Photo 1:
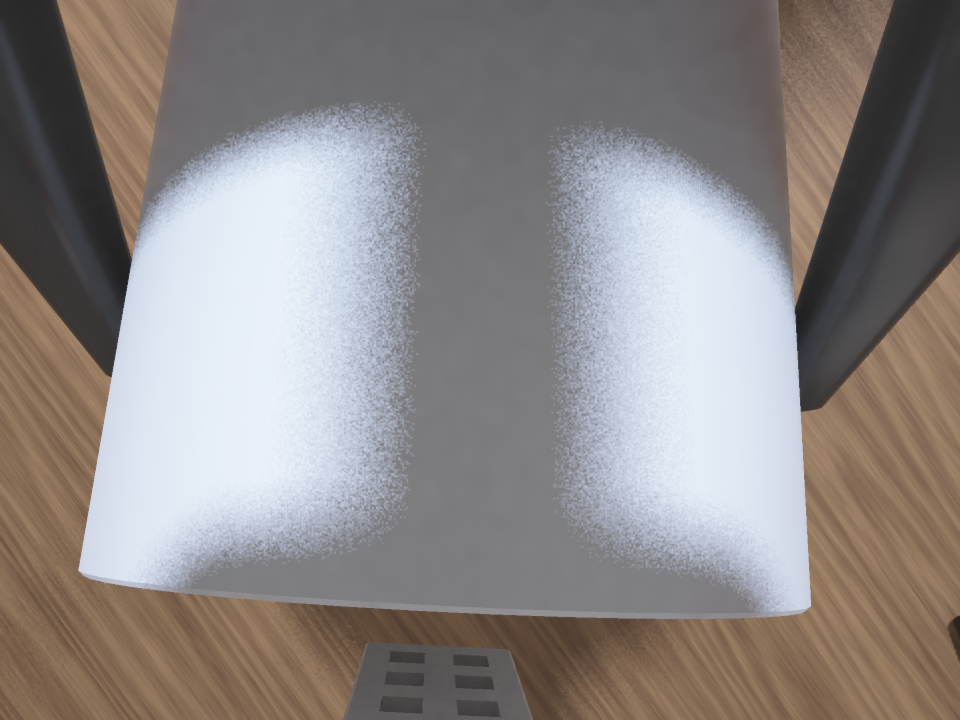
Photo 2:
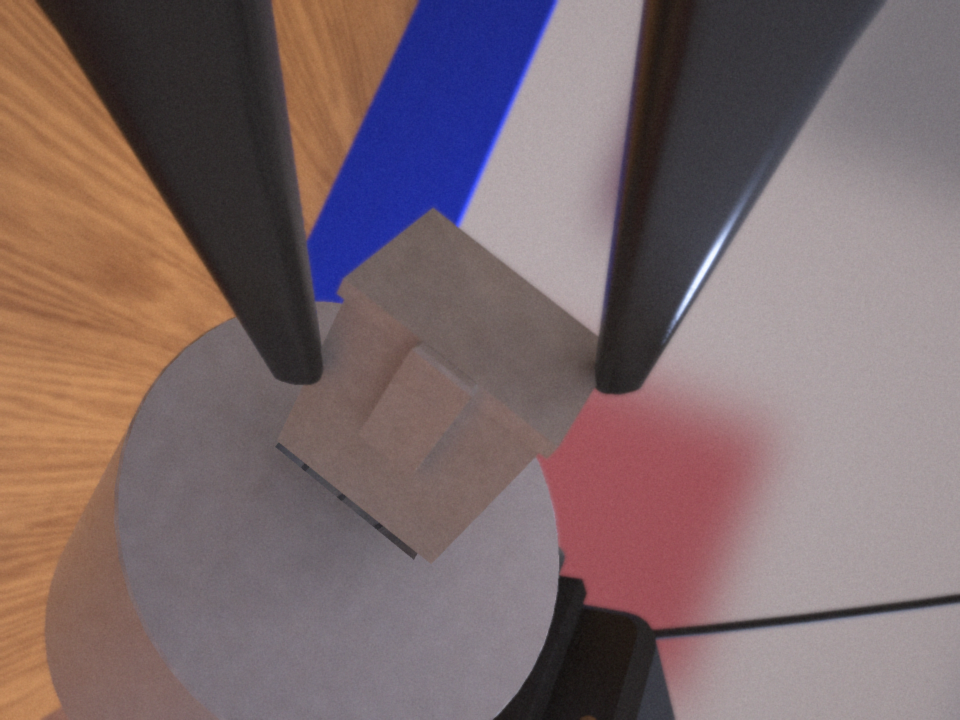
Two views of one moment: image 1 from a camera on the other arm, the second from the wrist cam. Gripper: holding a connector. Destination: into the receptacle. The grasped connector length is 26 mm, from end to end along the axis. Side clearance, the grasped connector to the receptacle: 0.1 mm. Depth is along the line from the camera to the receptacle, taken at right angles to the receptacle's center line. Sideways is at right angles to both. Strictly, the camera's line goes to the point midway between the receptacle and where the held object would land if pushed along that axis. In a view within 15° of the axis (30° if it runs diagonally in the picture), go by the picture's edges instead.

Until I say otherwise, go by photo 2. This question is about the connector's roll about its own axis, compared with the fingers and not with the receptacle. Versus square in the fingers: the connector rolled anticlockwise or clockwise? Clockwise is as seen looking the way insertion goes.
clockwise
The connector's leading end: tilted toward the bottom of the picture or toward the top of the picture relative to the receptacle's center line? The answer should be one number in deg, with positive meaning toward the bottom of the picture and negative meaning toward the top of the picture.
+9
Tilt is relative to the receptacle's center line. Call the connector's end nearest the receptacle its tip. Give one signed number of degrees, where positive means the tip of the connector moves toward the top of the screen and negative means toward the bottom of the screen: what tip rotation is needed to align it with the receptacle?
9
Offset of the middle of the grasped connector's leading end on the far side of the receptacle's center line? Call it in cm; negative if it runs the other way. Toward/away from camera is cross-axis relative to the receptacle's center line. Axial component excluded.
-0.42
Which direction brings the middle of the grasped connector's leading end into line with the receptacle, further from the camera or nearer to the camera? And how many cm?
further, 0.42 cm
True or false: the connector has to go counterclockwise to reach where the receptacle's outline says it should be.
True.
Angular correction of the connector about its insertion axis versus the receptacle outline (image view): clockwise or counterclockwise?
counterclockwise
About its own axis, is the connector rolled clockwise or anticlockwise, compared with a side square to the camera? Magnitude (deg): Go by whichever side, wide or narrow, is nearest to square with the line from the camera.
clockwise, 4°
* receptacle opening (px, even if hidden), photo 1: (396, 580)
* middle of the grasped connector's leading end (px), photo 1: (439, 680)
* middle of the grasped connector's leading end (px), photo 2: (389, 460)
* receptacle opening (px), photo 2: (376, 461)
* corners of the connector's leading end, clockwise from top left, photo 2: (276, 442), (353, 368), (490, 476), (430, 565)
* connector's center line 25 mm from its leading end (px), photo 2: (483, 326)
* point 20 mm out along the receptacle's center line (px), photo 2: (459, 390)
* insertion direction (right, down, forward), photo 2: [-0.54, 0.47, 0.70]
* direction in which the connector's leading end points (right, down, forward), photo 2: [-0.43, 0.58, 0.69]
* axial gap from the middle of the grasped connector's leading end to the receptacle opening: 0.81 cm
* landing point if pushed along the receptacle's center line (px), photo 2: (358, 485)
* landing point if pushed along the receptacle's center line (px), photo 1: (445, 582)
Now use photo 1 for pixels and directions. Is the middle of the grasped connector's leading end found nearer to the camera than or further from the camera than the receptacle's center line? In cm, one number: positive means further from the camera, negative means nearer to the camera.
-0.04
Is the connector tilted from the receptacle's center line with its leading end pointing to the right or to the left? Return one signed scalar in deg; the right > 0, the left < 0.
0
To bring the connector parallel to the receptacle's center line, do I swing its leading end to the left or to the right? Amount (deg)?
0°
